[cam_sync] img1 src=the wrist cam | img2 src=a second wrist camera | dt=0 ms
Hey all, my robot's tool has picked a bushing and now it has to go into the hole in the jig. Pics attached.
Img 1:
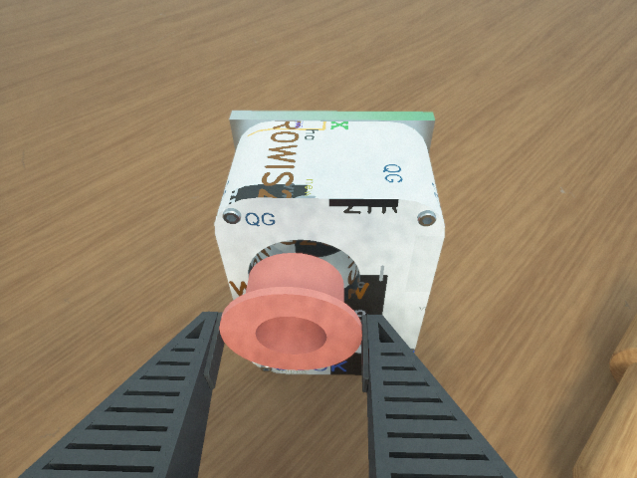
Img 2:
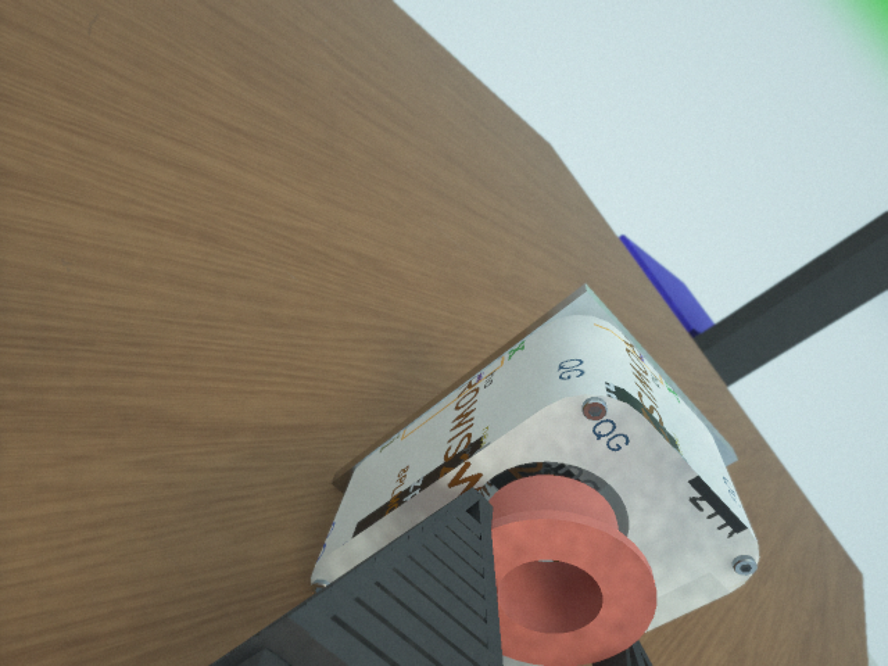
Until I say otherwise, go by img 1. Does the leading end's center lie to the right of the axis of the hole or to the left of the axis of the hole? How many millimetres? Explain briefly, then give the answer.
Leading end at x=296, y=284, hole at x=304, y=278
Gap along the axis ≈ 3.6 mm
Pushed straight in, it lands at x=297, y=274
Its miss has a component of 7.3 px to the left
Scale that way ≈ 3.58 px/mm
Offset = 7.3 / 3.58 = 2.0 mm
Answer: 2.0 mm left
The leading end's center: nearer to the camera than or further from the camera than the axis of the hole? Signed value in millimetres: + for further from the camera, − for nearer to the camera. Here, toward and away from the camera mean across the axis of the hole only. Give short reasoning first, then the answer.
Img 1: leading end at x=296, y=284, hole at x=304, y=278
Img 2: leading end at x=548, y=528, hole at x=547, y=524
Let g be the gap along the axis, d the offset away from img 1's camera, and s the offset to the right in img 1
s ≈ -2.0 mm
In img 1 it looks 1.9 mm out along the axis: 0.78 g + 0.62 d + 0.01 s = 1.9
In img 2 it looks 0.1 mm across the axis (right is positive): -0.84 d + 0.54 s = 0.1
Solving: g = 3.6 mm, d = -1.4 mm
Answer: -1.4
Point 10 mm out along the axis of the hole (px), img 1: x=301, y=307
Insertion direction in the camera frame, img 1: [0.03, -0.72, 0.70]
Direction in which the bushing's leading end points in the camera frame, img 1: [0.03, -0.72, 0.70]
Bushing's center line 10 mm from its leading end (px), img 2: x=549, y=569
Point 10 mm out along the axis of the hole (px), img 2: x=548, y=564
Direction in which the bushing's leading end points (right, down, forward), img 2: [0.12, -0.44, 0.89]
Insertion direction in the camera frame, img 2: [0.12, -0.44, 0.89]
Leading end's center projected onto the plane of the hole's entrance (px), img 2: x=548, y=515
